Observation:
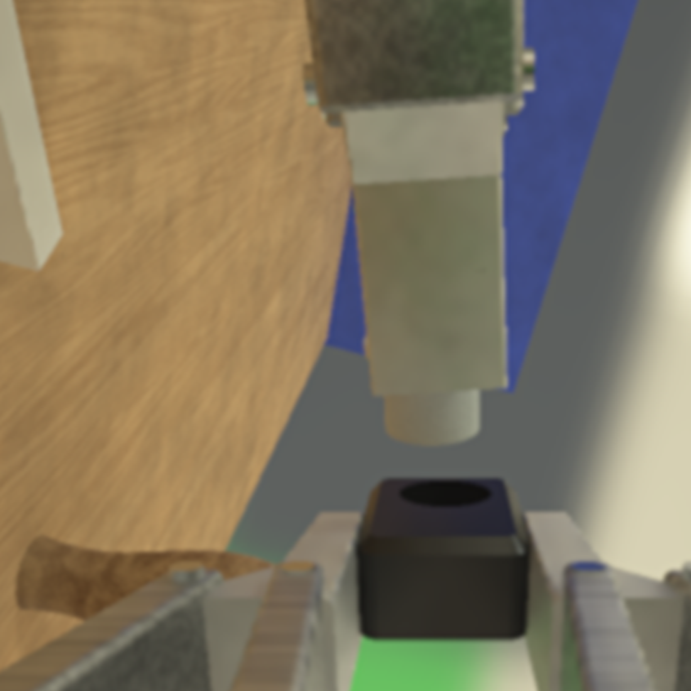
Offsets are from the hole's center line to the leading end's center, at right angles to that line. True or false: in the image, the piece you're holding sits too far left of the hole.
True

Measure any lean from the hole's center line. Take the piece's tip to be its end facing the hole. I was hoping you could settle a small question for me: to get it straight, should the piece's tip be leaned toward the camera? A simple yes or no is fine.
Yes
